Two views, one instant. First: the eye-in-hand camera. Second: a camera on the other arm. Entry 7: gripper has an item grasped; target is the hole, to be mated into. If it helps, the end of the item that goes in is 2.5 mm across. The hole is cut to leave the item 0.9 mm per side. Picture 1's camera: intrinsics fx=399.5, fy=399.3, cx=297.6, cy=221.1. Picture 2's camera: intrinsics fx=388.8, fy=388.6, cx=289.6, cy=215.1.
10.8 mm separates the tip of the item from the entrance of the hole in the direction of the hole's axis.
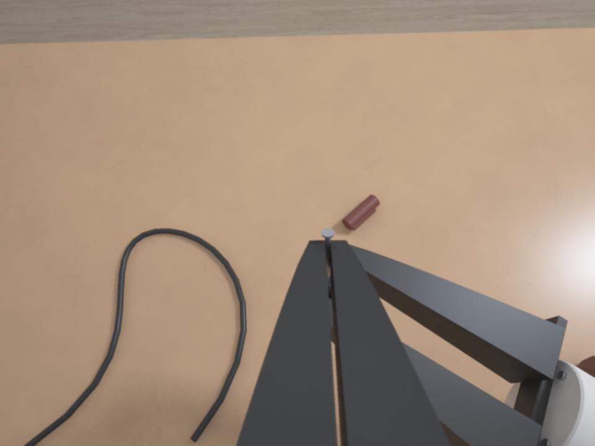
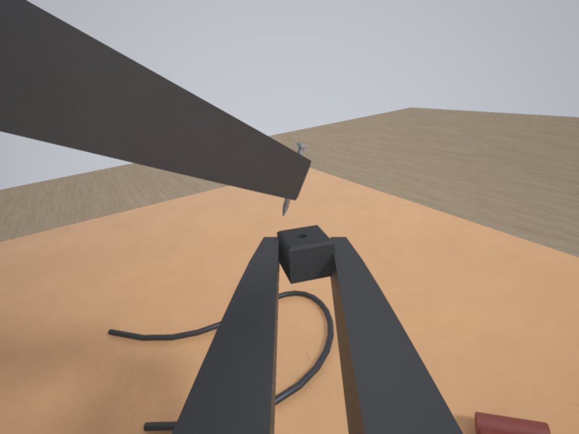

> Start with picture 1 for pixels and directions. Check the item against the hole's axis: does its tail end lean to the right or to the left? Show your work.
Tip at (327, 280)
20 mm back along its center line: (327, 249)
If it were straight, that would be at (328, 263)
The difference has a component of 2.2 px to the left
At about 2.35 px/mm, that's 2.2 / 2.35 = 0.9 mm
Its tail end leans asin(0.9 / 20) = 3° that way, so its tip points to the right
Final answer: left
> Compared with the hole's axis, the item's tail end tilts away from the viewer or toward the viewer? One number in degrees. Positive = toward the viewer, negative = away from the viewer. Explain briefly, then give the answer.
Tip at (327, 280)
20 mm back along its center line: (327, 249)
If it were straight, that would be at (328, 263)
The difference has a component of 15.5 px away from the viewer
At about 2.15 px/mm, that's 15.5 / 2.15 = 7.2 mm
Its tail end leans asin(7.2 / 20) = 21° that way, so its tip points toward the viewer
Final answer: -21
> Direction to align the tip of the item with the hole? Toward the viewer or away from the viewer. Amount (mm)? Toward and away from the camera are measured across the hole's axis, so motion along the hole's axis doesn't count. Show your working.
Picture 1: tip at (327, 280), hole at (327, 272)
Picture 2: tip at (283, 216), hole at (301, 236)
Let g be the gap along the axis, d the offset away from picture 1's camera, and s the offset to the right in picture 1
s ≈ 0.5 mm
In picture 1 it looks -3.7 mm out along the axis: 0.36 g + 0.93 d = -3.7
In picture 2 it looks 8.3 mm out along the axis: 0.91 g + 0.17 d - 0.37 s = 8.3
Solving: g = 10.9 mm, d = -8.2 mm
Final answer: away, 8.2 mm
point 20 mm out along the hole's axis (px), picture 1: (328, 256)
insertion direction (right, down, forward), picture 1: [0.04, 0.48, 0.88]
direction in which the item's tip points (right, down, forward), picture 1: [0.04, 0.76, 0.65]
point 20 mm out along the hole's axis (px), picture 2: (299, 191)
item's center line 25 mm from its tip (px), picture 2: (299, 156)
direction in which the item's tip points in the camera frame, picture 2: [-0.26, 0.95, 0.16]
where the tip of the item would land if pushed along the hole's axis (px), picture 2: (284, 240)
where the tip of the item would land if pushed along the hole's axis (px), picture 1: (326, 287)
